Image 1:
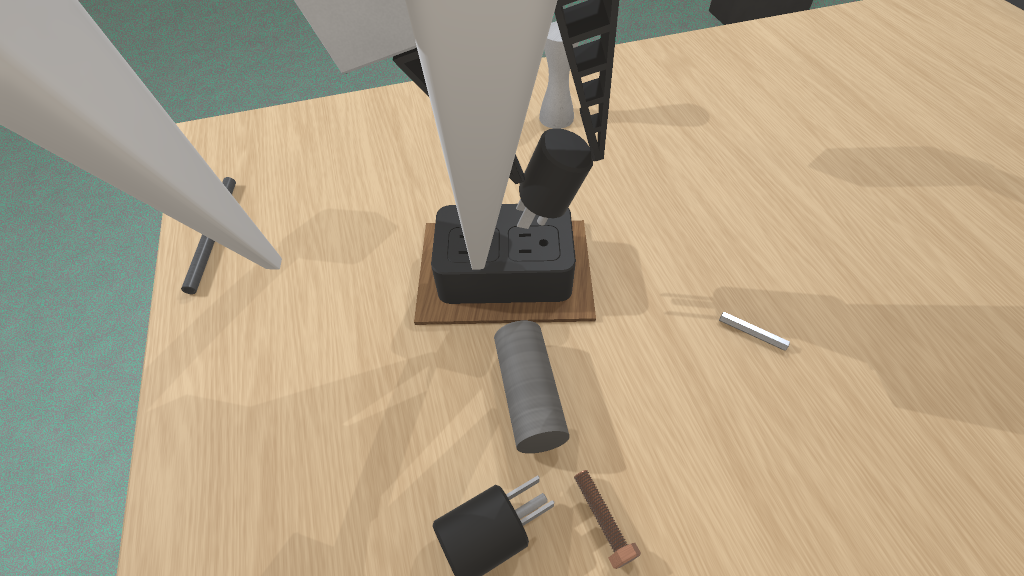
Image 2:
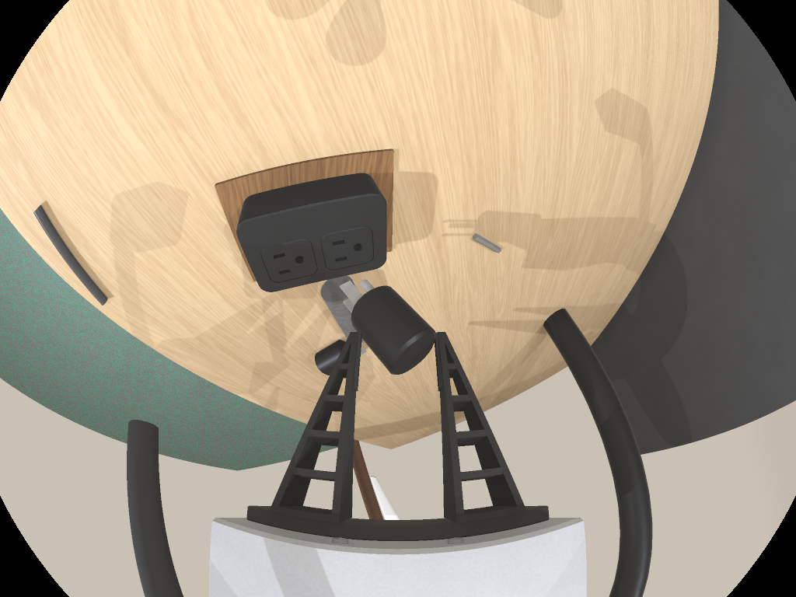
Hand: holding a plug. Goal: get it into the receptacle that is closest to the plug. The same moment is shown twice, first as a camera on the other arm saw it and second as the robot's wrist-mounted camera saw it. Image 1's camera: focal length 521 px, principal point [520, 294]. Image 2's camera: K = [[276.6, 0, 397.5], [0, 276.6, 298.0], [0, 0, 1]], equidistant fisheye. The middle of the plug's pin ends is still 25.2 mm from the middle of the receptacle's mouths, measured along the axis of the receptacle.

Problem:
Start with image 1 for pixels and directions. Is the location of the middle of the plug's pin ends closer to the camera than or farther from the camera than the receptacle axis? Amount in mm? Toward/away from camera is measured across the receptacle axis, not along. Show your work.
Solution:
Image 1: tip at [530, 220], receptacle at [533, 242]
Image 2: tip at [354, 287], receptacle at [348, 249]
Let g be the gap along the axis, d the offset away from image 1's camera, and s the offset to the right in image 1
s ≈ -1.9 mm
In image 1 it looks 12.2 mm out along the axis: 0.67 g + 0.75 d = 12.2
In image 2 it looks 20.5 mm out along the axis: 0.63 g - 0.76 d + 0.13 s = 20.5
Solving: g = 25.3 mm, d = -6.3 mm
=> closer, 6.3 mm

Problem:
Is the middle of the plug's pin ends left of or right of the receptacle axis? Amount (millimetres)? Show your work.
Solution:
Tip at [530, 220], receptacle at [533, 242]
Gap along the axis ≈ 25.2 mm
Pushed straight in, it lands at [530, 250]
Its miss has a component of 3.2 px left
Scale that way ≈ 1.7 px/mm
Offset = 3.2 / 1.7 = 1.9 mm
=> left, 1.9 mm

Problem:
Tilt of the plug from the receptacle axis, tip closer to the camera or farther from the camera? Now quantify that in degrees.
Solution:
closer, 1°

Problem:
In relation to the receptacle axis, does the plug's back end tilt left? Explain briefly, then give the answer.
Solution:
Tip at [530, 220]
50 mm back along its center line: [567, 150]
If it were straight, that would be at [531, 145]
The difference has a component of 35.8 px right
At about 2.12 px/mm, that's 35.8 / 2.12 = 16.9 mm
Its back end leans asin(16.9 / 50) = 20° that way, so its tip points left
=> no

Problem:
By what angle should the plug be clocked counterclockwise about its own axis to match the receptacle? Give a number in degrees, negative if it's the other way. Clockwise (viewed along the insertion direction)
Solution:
-1

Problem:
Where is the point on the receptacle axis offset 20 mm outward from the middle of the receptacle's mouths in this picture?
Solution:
[534, 219]

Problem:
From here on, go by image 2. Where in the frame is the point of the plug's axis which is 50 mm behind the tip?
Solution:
[413, 352]

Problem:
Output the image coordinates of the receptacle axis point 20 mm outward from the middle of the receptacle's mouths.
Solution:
[355, 271]

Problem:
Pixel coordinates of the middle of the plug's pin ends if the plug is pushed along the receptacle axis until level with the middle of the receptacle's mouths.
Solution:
[345, 257]
